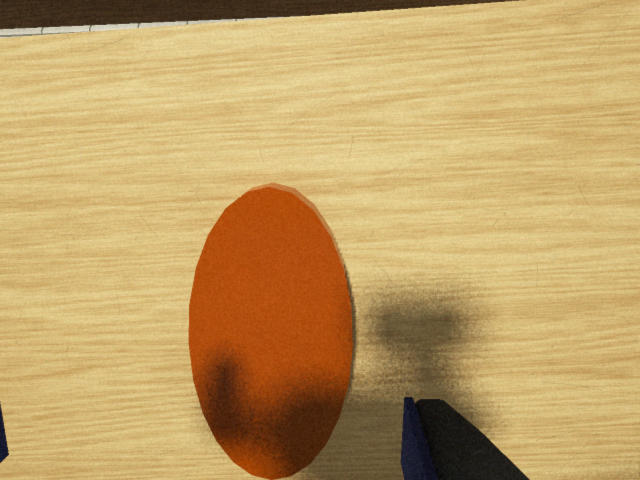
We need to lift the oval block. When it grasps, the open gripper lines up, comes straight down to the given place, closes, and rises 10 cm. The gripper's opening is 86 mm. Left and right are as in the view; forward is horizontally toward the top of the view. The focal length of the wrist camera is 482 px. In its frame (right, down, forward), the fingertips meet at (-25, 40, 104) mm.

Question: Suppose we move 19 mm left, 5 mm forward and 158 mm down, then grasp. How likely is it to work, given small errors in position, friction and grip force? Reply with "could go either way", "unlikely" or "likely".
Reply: unlikely

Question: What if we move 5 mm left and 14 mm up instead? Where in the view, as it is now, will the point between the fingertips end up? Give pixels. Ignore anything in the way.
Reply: (158, 471)

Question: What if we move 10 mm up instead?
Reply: (189, 457)

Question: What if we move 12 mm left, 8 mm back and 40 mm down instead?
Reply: (197, 367)

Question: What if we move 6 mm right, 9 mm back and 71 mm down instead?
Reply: (271, 329)
